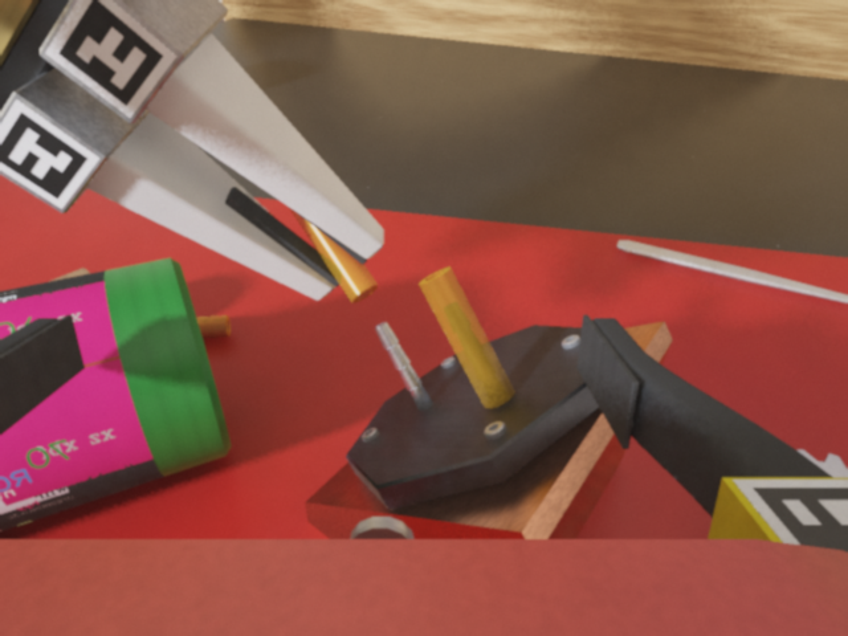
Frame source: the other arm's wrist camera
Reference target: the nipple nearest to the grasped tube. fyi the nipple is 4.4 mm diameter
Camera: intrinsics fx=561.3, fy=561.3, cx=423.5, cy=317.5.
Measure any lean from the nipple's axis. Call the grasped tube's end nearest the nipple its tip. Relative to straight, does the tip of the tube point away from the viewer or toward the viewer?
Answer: toward
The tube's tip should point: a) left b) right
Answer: a
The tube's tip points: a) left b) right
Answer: b
